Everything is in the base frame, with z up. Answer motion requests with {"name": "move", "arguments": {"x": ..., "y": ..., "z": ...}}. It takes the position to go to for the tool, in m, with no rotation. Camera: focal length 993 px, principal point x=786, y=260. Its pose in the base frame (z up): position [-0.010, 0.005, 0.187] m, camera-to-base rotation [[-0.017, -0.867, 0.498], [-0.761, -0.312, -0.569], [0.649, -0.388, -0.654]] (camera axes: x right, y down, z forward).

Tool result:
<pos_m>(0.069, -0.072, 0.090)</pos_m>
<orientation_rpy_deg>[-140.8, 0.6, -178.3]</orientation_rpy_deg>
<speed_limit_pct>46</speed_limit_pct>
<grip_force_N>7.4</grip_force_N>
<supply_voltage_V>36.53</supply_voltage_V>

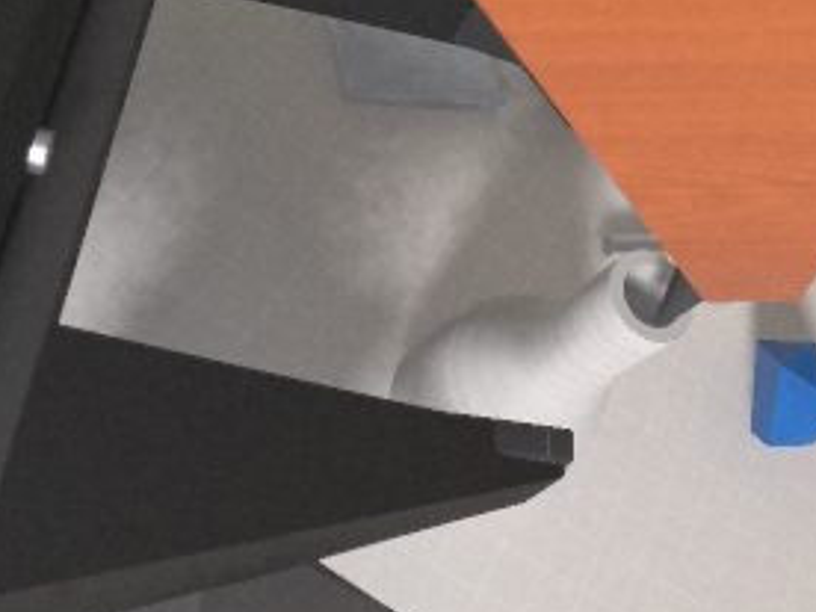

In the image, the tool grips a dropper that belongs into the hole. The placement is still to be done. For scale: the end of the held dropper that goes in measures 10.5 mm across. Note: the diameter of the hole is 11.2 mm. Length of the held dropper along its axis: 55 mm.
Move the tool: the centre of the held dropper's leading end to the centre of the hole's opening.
{"name": "move", "arguments": {"x": 0.073, "y": -0.071, "z": 0.089}}
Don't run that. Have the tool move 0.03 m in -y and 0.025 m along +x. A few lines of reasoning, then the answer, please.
Now at (0.069, -0.072, 0.090)
Move by (0.025, -0.030, 0.000)
x: 0.069 + 0.025 = 0.094
y: -0.072 - 0.030 = -0.102
z: 0.090 + 0.000 = 0.090
So: {"name": "move", "arguments": {"x": 0.094, "y": -0.102, "z": 0.090}}
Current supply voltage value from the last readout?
36.53 V
